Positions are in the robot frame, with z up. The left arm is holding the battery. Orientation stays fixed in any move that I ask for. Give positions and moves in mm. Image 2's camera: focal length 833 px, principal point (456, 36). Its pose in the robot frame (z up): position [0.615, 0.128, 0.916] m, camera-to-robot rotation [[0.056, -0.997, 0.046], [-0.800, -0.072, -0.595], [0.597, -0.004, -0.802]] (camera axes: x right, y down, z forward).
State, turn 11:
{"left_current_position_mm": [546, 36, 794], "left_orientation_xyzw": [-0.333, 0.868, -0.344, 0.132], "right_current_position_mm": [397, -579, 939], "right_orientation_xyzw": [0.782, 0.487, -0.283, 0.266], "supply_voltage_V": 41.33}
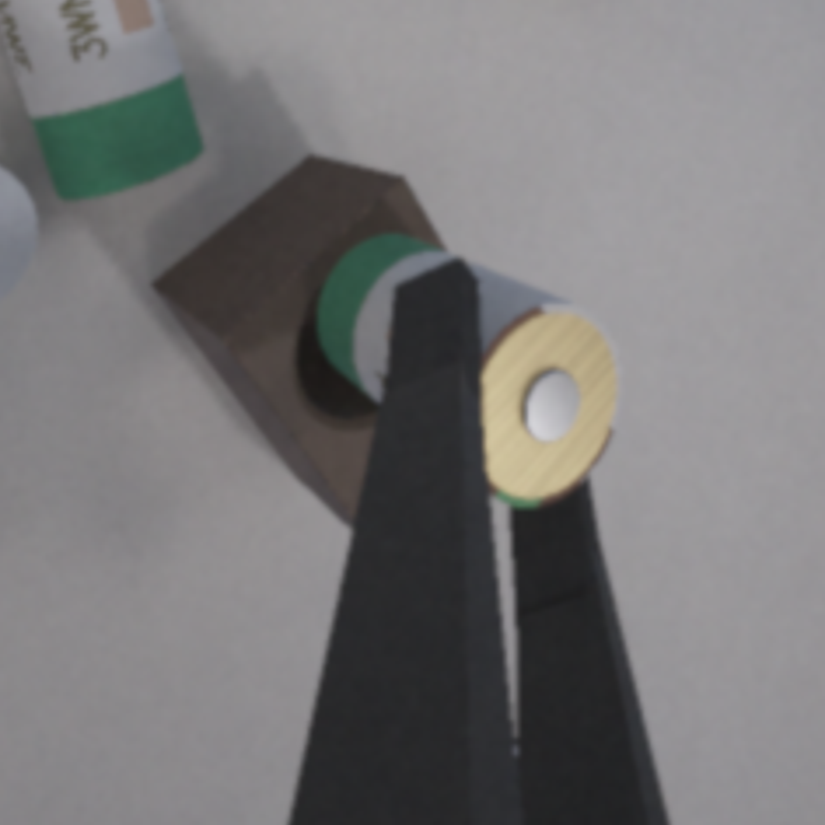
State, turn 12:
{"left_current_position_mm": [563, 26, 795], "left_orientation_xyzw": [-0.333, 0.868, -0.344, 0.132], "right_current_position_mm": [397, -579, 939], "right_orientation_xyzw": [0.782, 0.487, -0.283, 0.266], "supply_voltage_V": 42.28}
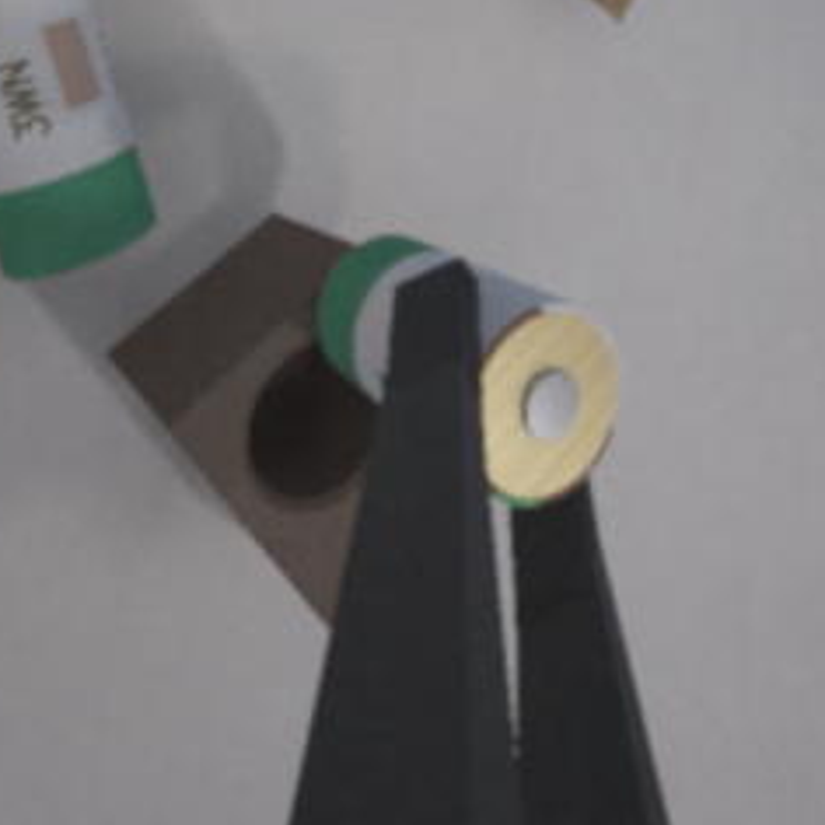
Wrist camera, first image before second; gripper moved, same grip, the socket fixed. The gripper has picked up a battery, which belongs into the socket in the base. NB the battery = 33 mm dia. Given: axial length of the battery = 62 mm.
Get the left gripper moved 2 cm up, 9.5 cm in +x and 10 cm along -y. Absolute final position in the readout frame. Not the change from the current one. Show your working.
Now at [563, 26, 795]
Move by [95, -100, 20]
x: 563 + 95 = 658
y: 26 - 100 = -74
z: 795 + 20 = 815
=> [658, -74, 815]
